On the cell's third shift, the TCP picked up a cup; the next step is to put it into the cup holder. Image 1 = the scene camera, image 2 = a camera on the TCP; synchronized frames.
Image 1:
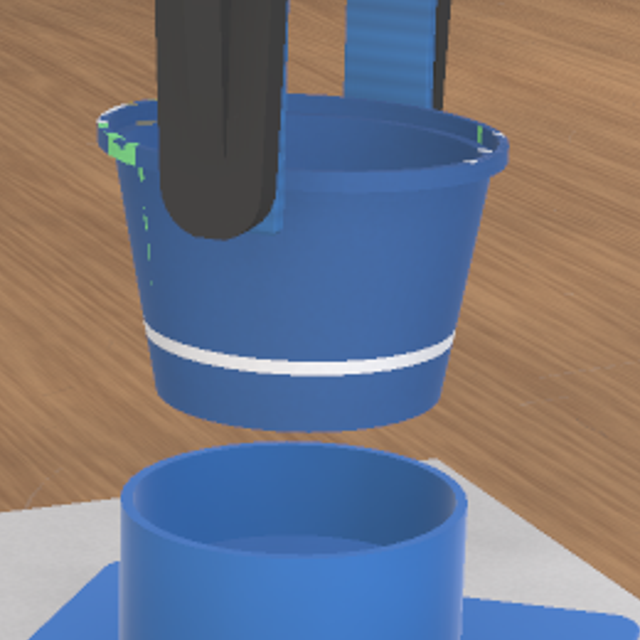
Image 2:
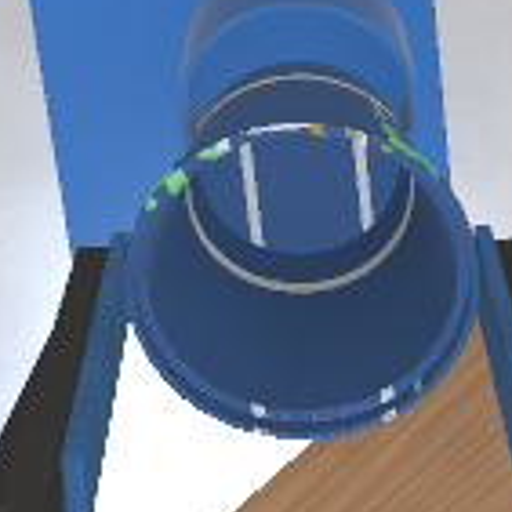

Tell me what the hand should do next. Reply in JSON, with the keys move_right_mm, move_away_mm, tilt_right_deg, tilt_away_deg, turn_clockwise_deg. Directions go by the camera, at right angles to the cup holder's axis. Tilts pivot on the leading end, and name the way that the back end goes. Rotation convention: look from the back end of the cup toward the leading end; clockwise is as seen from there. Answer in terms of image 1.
{"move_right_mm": 0.0, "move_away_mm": 0.0, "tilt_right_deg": 0, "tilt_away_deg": 0, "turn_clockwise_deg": 0}
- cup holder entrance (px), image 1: (297, 496)
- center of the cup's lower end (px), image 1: (300, 388)
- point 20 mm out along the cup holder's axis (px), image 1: (302, 323)
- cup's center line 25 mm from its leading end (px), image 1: (306, 165)
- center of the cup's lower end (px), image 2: (299, 160)
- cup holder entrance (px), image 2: (298, 116)
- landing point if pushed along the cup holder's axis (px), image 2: (298, 116)
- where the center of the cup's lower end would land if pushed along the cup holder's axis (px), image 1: (297, 496)
